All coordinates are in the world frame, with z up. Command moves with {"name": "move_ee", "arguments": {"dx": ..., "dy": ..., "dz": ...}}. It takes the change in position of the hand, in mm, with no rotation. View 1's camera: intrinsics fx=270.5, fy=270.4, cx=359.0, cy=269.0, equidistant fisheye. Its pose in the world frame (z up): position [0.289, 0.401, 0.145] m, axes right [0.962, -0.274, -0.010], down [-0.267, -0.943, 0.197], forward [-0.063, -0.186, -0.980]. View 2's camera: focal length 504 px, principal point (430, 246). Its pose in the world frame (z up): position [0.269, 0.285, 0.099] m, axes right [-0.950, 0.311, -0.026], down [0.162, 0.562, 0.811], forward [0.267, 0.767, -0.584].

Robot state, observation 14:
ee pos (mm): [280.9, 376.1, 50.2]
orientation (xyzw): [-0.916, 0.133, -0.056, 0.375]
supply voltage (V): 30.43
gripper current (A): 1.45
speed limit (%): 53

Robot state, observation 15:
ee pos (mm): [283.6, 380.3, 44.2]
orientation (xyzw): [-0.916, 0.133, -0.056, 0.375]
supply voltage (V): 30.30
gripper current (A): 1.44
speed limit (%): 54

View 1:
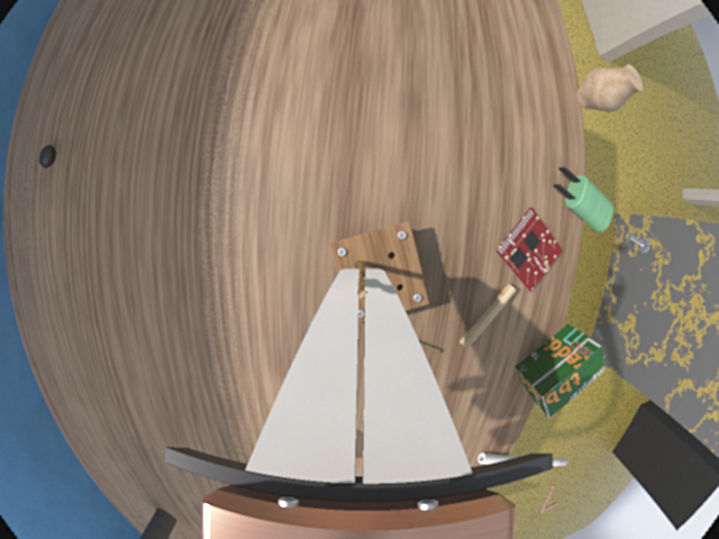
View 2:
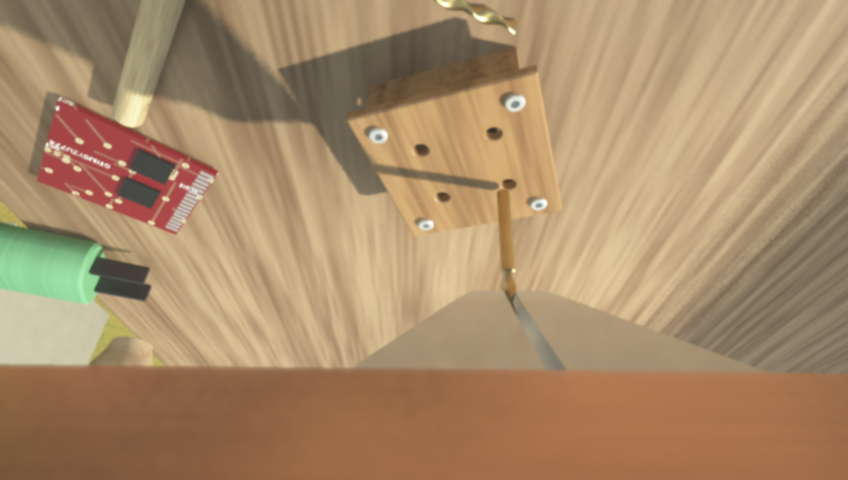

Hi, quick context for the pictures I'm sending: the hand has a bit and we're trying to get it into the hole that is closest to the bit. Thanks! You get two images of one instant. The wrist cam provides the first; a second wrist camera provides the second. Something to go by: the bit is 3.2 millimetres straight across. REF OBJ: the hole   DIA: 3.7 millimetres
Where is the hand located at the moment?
[283.6, 380.3, 44.2]
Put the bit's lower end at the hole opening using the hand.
{"name": "move_ee", "arguments": {"dx": -1.6, "dy": -0.6, "dz": -1.6}}
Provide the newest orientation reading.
[-0.916, 0.133, -0.056, 0.375]
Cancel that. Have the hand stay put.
{"name": "move_ee", "arguments": {"dx": 0.0, "dy": 0.0, "dz": 0.0}}
